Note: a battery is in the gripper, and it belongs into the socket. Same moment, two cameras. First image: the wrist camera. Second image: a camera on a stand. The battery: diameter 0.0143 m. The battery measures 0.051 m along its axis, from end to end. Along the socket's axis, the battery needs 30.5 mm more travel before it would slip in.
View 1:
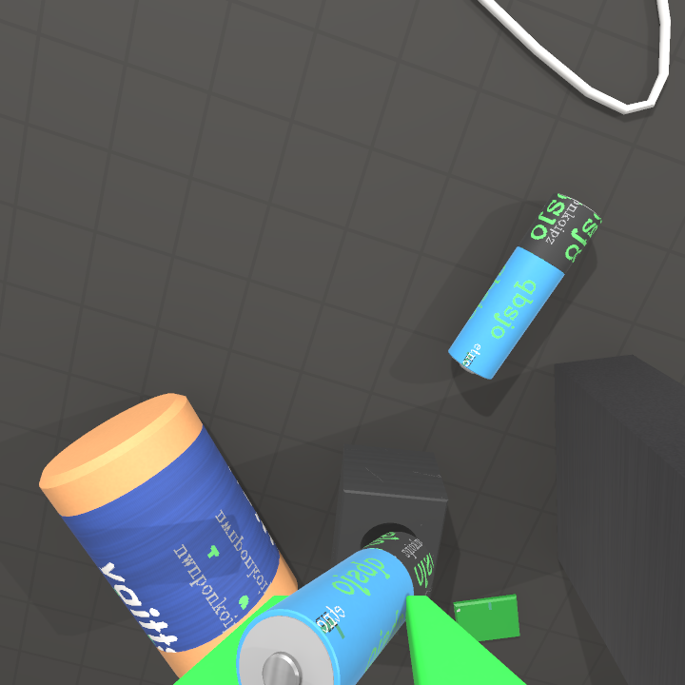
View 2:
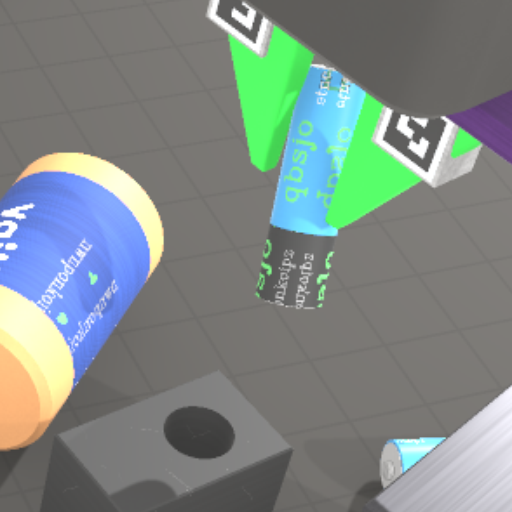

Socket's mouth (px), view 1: [389, 548]
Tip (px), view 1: [400, 566]
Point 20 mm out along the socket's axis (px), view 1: [395, 603]
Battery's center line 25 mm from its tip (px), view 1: [357, 605]
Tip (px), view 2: [287, 301]
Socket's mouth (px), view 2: [199, 432]
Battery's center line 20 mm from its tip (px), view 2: [307, 210]
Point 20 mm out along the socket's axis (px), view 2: [216, 369]
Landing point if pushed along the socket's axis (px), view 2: [258, 398]
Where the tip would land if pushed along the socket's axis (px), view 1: [389, 487]
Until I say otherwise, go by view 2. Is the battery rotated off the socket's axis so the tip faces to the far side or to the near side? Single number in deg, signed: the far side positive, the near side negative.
-31.8
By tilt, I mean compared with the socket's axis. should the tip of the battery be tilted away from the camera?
yes
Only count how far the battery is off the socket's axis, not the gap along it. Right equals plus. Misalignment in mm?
11 mm
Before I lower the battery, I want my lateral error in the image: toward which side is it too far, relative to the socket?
The right.
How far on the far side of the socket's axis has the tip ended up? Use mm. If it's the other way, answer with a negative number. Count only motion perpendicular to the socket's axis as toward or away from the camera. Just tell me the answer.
16
